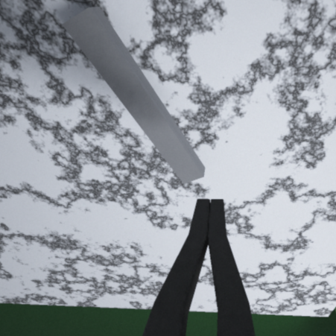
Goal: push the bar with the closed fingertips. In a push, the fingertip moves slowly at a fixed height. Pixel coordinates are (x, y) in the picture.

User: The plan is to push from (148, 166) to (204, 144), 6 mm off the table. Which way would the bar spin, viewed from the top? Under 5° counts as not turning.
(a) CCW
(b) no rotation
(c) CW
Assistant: a
